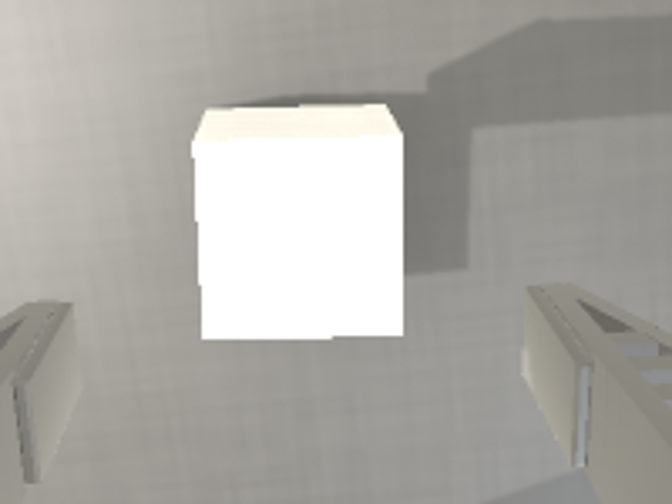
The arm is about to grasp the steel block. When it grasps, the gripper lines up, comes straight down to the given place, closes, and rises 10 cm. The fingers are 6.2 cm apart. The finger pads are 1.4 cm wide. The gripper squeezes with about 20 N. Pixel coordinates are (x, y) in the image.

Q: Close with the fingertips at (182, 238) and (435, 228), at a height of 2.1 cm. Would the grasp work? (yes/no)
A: yes
